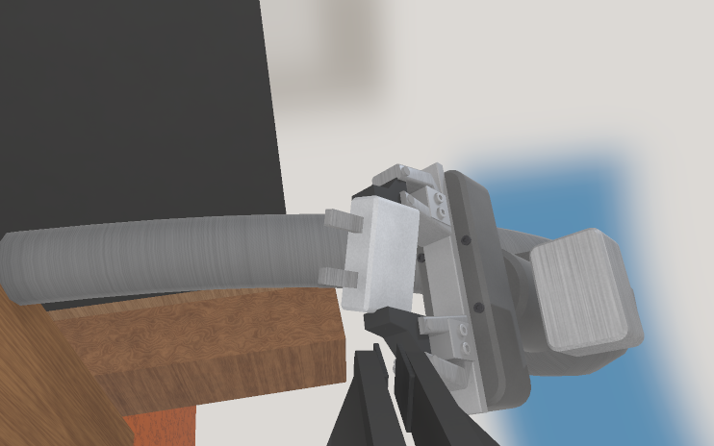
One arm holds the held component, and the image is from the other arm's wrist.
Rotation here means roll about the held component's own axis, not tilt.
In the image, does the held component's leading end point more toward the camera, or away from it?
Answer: toward
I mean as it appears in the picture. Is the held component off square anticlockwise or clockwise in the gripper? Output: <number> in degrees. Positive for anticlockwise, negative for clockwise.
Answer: -20
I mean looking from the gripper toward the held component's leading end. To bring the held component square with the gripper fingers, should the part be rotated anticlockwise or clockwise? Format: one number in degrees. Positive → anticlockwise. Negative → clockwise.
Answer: -20
